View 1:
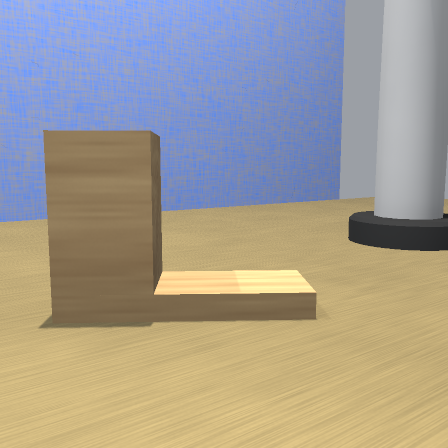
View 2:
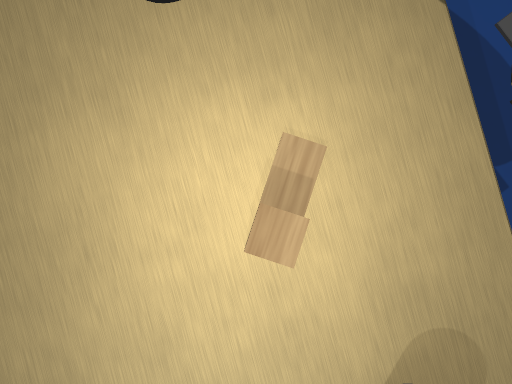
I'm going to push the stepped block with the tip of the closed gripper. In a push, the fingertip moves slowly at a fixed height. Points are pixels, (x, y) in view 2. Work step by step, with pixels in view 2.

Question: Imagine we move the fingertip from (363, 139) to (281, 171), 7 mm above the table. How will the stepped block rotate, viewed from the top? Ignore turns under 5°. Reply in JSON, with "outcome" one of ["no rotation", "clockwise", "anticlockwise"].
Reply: Center of mass: (279, 221)
Looking along the push, its line passes 38 mm right of the center of mass.
Pushing on the right turns it counterclockwise.
Answer: {"outcome": "anticlockwise"}
